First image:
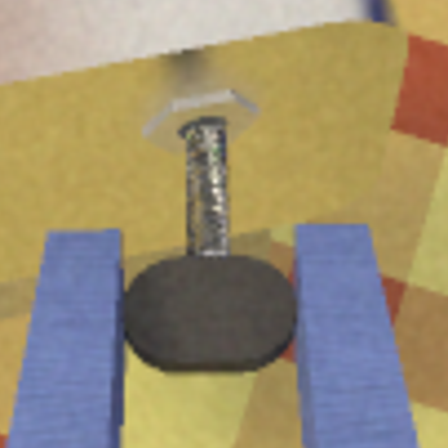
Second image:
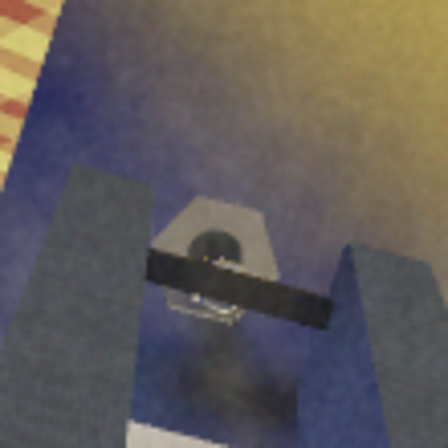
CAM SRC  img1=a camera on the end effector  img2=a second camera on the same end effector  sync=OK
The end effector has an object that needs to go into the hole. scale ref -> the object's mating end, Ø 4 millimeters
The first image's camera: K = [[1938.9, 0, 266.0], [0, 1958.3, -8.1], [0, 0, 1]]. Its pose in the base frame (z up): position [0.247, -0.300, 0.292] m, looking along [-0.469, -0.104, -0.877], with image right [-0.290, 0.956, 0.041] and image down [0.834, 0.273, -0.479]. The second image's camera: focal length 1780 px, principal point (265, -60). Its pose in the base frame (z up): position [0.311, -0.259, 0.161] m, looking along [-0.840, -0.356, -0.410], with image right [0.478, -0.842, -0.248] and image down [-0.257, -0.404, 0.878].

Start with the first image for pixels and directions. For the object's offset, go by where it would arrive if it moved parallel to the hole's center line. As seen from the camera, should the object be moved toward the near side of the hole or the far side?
far
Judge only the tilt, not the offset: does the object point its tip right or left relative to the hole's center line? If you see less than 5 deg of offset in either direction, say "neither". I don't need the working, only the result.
Right
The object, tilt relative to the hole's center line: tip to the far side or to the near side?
Far side
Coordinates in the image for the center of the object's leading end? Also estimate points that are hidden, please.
(206, 136)
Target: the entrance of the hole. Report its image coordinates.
(202, 128)
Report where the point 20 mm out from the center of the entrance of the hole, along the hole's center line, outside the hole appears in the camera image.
(248, 325)
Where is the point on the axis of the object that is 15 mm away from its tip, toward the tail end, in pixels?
(208, 272)
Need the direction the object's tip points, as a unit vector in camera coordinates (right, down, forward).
[-0.04, -0.75, 0.66]
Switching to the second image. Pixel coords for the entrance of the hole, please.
(214, 257)
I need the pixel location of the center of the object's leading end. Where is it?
(207, 281)
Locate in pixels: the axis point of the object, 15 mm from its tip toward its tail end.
(226, 286)
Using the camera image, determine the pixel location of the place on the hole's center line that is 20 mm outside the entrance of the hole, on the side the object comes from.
(207, 188)
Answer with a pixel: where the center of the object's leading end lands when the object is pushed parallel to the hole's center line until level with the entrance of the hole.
(208, 287)
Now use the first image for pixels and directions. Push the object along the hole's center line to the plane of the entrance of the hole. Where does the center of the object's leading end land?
(201, 116)
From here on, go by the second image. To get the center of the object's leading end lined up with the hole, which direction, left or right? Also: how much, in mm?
0.5 mm right
